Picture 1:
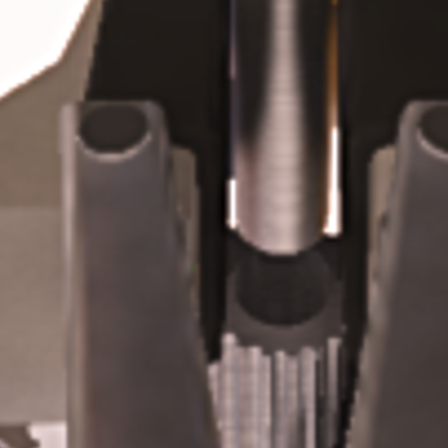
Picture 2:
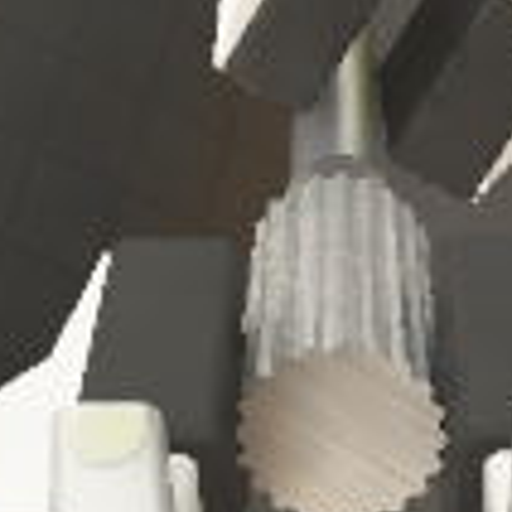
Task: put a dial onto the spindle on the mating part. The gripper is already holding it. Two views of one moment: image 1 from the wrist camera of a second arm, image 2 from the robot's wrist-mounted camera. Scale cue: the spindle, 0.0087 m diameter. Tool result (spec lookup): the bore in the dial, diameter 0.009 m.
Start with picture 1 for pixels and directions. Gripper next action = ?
It's lined up and straight, so slide it straight on.
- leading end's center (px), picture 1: (282, 281)
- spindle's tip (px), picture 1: (282, 210)
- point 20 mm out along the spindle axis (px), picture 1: (281, 367)
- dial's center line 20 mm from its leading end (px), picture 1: (280, 429)
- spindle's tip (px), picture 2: (338, 197)
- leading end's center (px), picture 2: (339, 251)
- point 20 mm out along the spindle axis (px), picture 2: (341, 334)
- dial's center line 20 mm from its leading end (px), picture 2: (340, 410)
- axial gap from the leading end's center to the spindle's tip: 8.7 mm
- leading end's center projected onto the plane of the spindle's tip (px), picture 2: (338, 197)
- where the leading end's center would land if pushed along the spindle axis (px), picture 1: (282, 210)
